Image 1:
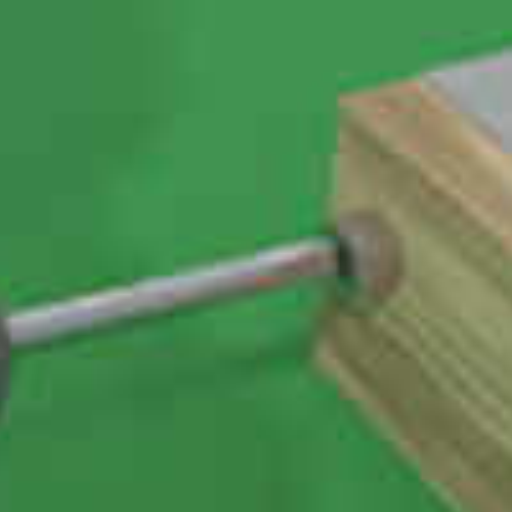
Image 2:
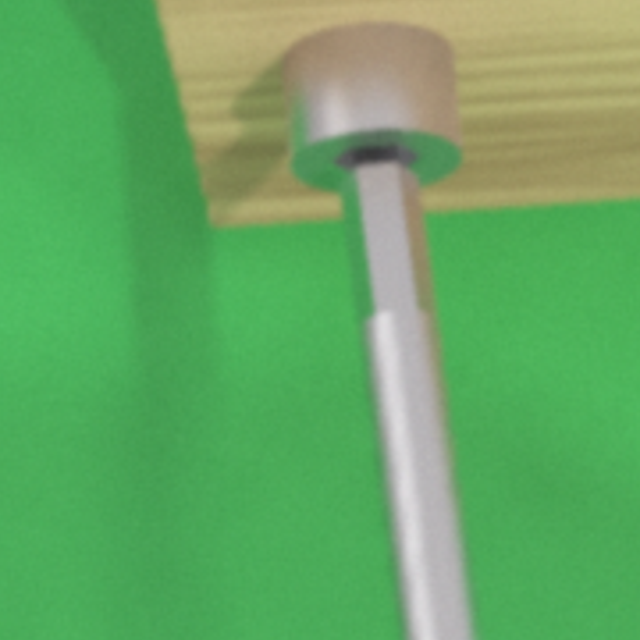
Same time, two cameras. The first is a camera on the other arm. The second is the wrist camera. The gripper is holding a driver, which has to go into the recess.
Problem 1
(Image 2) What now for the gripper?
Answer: Tilt the driver's back end 3 degrees to the left and 6 degrees further from the camera, pivoting on its tip. Move the driver 1 mm further from the camera. Then guide it straight in.
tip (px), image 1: [327, 257]
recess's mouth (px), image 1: [335, 262]
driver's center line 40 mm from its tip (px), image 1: [49, 327]
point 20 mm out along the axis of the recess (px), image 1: [197, 304]
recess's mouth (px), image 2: [376, 162]
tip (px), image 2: [377, 176]
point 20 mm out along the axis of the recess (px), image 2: [401, 479]
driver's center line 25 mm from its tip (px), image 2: [430, 562]
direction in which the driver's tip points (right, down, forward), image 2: [-0.14, -0.95, 0.27]
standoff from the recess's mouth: 1 mm
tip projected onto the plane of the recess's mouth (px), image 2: [375, 155]
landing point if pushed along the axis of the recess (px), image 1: [336, 254]
